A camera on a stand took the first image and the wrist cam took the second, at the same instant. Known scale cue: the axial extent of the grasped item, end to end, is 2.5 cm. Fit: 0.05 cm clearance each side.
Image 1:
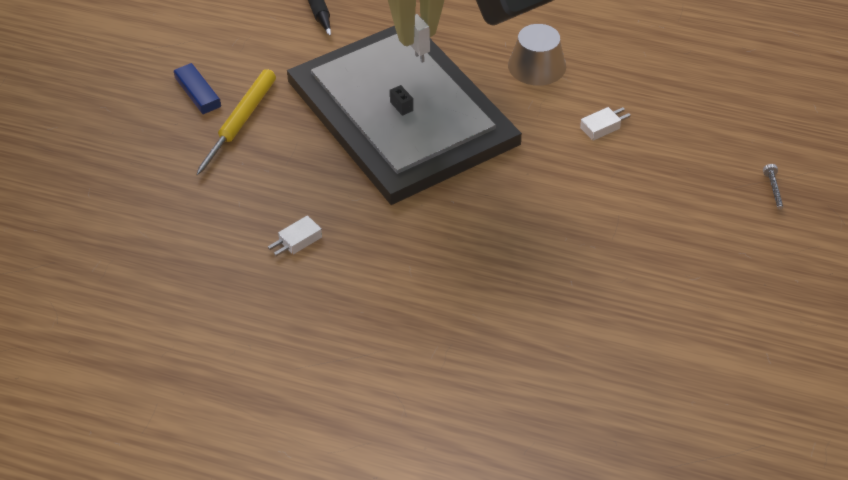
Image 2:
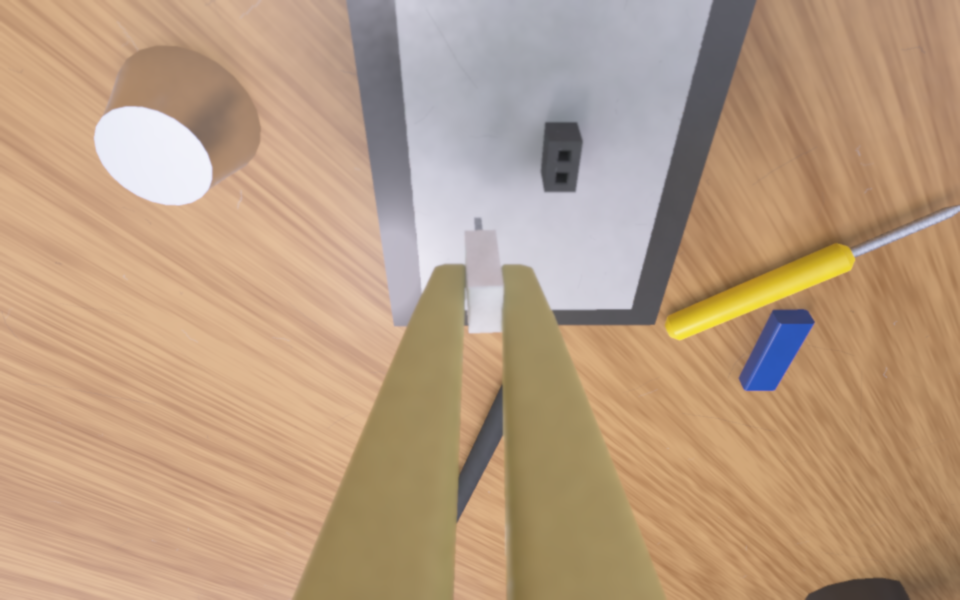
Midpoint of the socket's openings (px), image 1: (401, 94)
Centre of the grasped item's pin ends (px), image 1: (419, 58)
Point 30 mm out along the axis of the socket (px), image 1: (400, 48)
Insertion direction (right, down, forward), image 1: [0.01, 0.65, 0.76]
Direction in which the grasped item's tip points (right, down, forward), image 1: [0.03, 0.61, 0.79]
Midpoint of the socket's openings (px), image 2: (562, 167)
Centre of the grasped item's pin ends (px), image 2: (477, 230)
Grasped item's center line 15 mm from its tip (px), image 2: (482, 275)
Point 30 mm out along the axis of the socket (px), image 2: (584, 258)
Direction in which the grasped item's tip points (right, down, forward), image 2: [-0.06, -0.66, 0.75]
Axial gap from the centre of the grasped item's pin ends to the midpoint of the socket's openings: 7.2 mm
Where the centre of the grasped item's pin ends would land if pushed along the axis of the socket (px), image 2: (477, 211)
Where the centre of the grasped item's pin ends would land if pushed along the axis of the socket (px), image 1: (419, 69)

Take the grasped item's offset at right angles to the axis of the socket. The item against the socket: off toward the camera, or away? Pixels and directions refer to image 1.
away

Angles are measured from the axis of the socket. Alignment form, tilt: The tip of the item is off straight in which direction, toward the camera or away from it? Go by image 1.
The tip is off straight by 3° away from the camera.

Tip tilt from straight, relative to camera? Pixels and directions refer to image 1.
3° away from the camera.

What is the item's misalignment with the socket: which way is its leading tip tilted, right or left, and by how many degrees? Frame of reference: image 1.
Right, 2 degrees

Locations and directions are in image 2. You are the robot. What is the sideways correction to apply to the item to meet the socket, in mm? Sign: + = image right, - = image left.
+19.1 mm

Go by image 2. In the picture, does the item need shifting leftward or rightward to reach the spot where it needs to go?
It needs shifting rightward.
